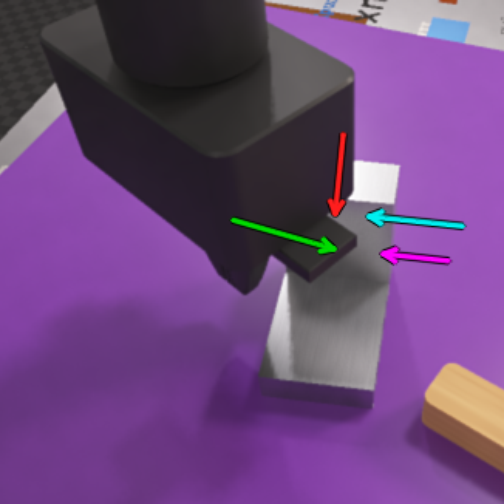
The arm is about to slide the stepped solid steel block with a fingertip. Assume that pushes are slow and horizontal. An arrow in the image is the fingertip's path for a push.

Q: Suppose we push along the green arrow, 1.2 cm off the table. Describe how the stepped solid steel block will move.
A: It slides, and turns clockwise by about 40° (seen from above).
